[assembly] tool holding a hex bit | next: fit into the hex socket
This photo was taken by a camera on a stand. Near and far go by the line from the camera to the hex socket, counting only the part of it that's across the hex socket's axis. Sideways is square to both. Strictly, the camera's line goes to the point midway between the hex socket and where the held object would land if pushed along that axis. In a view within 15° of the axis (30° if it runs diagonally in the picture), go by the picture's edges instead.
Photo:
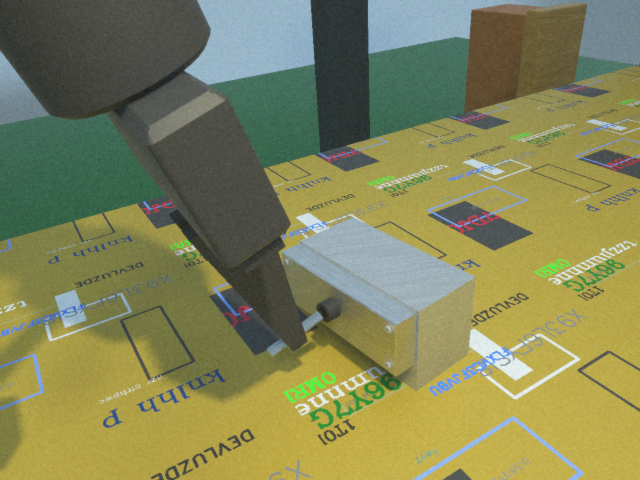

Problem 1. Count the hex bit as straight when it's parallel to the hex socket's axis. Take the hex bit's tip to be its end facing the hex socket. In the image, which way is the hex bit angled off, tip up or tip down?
Tip up

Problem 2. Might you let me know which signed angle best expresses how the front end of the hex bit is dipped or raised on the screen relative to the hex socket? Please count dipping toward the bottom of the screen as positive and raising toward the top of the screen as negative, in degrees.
-8°

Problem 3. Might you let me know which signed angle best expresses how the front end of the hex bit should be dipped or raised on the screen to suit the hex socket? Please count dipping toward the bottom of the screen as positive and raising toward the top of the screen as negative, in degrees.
+8°

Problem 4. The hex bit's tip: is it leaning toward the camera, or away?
toward
